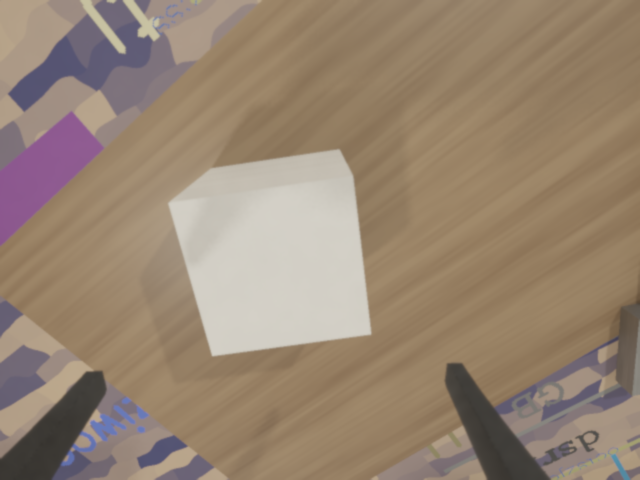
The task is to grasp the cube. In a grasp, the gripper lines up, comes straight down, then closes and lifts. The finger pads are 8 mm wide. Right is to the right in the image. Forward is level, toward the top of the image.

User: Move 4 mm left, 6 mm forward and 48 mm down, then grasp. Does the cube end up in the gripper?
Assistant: Yes.
